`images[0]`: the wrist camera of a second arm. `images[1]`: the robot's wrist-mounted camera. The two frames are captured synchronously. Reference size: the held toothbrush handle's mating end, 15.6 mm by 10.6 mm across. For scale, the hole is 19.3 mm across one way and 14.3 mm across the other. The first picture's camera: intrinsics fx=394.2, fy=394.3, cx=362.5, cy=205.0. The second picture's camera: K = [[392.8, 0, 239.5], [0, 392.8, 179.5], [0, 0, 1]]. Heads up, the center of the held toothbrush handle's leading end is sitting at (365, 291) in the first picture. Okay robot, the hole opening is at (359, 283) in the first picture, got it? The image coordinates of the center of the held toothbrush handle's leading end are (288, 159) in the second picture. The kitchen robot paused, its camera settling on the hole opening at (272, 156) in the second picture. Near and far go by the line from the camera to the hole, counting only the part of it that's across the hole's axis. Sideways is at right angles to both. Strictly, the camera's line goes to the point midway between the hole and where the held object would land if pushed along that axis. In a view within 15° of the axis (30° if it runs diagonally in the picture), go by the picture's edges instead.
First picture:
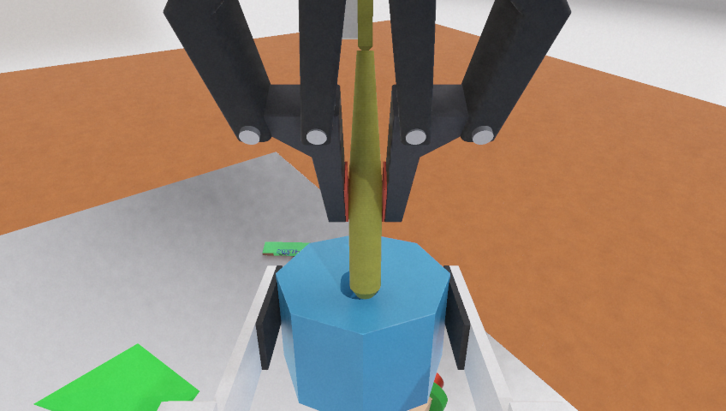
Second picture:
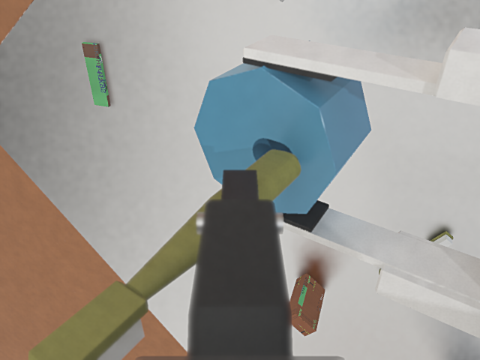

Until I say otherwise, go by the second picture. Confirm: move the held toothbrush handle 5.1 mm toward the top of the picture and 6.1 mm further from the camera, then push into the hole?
Yes. It's already straight, so go ahead.
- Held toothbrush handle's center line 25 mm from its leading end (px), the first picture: (365, 226)
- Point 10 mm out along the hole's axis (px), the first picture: (359, 260)
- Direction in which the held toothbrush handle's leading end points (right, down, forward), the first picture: [0.00, 0.93, 0.36]
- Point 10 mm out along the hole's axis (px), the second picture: (260, 167)
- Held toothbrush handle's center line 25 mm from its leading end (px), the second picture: (252, 190)
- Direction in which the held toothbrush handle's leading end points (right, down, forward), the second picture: [0.58, -0.47, 0.67]
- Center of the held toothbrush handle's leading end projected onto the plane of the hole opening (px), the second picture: (290, 157)
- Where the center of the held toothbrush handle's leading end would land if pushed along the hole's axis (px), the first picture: (365, 296)
